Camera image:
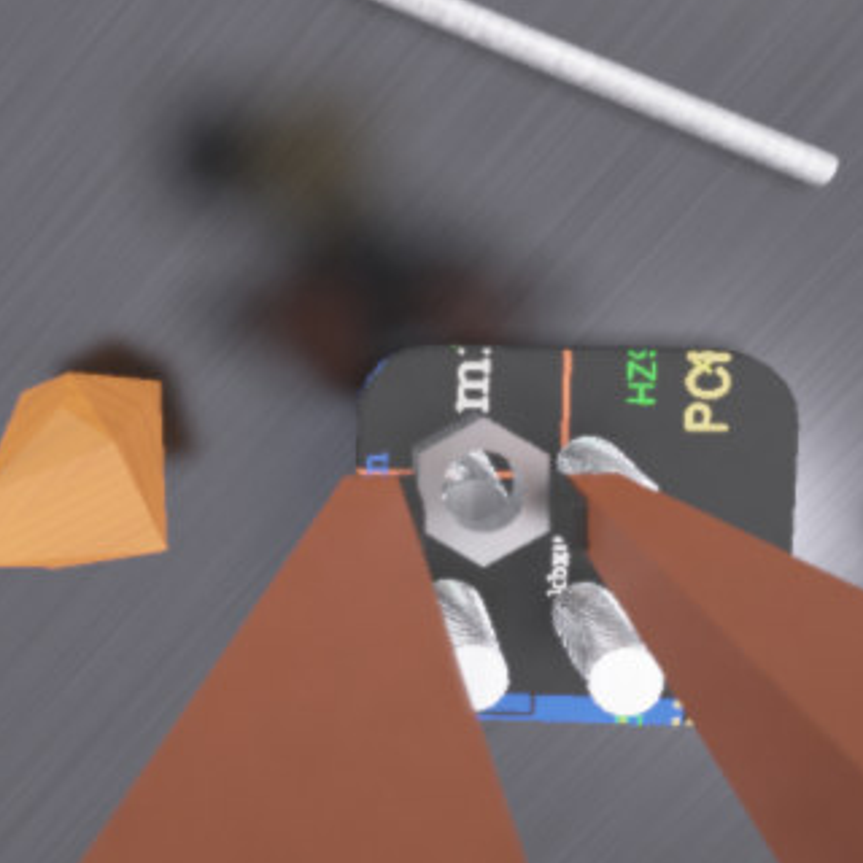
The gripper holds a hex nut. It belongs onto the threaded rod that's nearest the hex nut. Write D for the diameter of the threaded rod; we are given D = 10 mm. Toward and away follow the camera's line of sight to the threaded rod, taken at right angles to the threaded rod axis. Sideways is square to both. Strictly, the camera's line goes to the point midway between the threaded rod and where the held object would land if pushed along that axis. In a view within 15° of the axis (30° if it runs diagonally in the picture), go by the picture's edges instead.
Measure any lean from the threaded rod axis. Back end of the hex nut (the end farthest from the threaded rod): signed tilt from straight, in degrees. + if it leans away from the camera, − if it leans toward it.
-6°
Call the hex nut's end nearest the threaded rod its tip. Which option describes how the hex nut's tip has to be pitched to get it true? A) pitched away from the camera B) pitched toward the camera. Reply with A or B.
B
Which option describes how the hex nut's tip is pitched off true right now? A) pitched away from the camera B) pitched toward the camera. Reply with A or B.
A
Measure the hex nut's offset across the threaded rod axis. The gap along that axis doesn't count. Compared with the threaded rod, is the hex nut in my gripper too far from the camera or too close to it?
It's too close to the camera.
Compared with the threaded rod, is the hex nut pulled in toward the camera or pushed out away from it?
Pulled in
